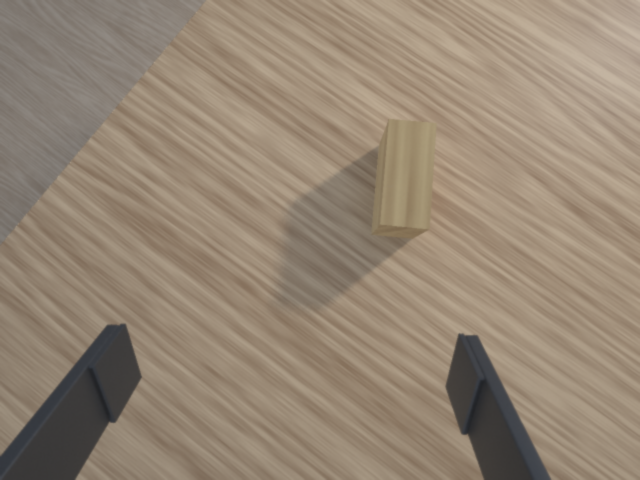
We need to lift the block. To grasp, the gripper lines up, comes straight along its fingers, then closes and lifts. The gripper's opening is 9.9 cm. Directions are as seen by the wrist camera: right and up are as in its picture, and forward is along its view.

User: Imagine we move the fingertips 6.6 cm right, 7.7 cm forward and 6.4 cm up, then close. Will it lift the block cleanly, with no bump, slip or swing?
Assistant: Yes.

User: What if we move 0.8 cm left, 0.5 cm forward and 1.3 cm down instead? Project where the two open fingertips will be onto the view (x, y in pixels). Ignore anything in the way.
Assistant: [119, 386] and [422, 396]

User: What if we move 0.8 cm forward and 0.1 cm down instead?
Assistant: [147, 347] and [442, 355]
